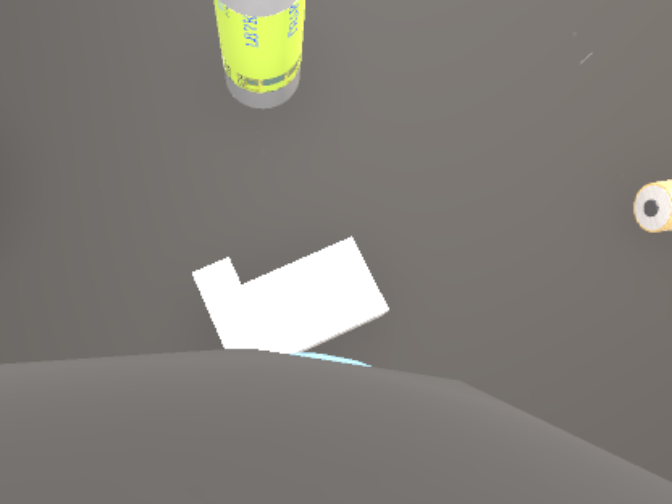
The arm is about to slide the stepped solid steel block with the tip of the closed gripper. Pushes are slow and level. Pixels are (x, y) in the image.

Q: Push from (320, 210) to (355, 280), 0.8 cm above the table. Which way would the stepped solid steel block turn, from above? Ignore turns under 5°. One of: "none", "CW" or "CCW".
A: CW
